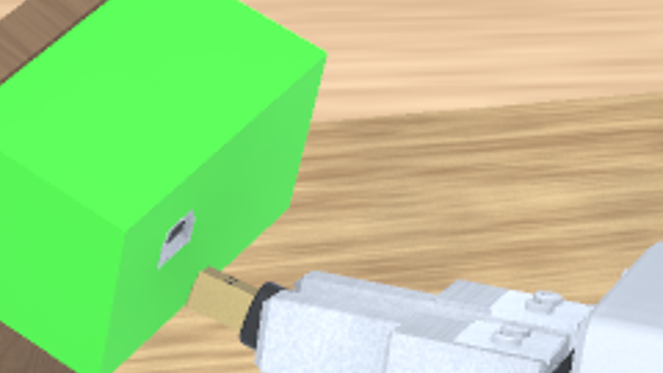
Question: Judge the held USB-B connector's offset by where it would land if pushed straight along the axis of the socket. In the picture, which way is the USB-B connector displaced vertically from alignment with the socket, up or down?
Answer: Down
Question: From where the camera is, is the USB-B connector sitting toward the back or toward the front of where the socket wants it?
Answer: back
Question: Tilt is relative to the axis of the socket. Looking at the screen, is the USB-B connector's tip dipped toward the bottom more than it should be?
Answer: Yes
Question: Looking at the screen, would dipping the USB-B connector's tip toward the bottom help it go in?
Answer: No
